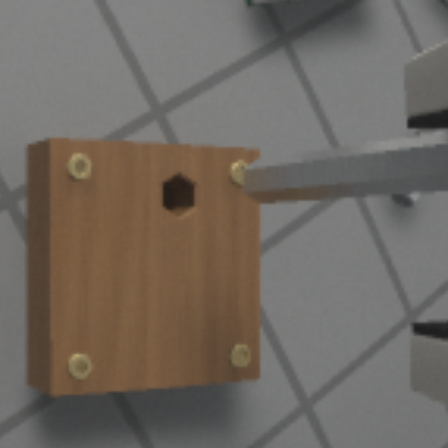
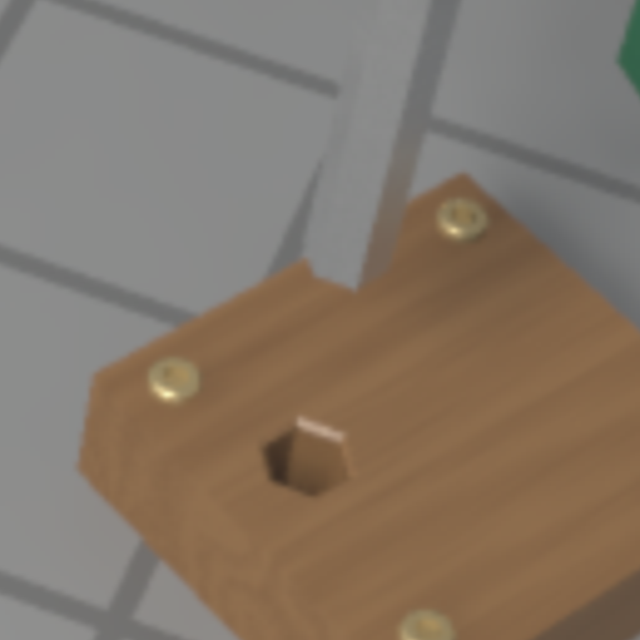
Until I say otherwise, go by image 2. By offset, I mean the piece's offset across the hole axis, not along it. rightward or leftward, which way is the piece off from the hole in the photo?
leftward
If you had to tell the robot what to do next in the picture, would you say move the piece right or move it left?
I'd say move it right.
